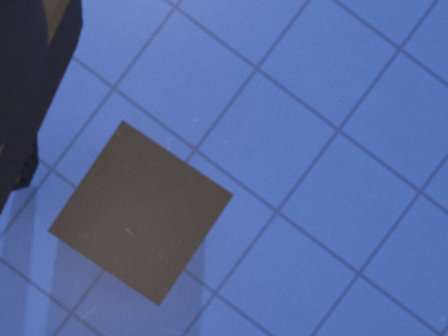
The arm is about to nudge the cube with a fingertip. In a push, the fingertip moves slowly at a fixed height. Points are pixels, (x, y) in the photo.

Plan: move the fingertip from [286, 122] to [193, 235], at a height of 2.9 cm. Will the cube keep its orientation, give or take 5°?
No
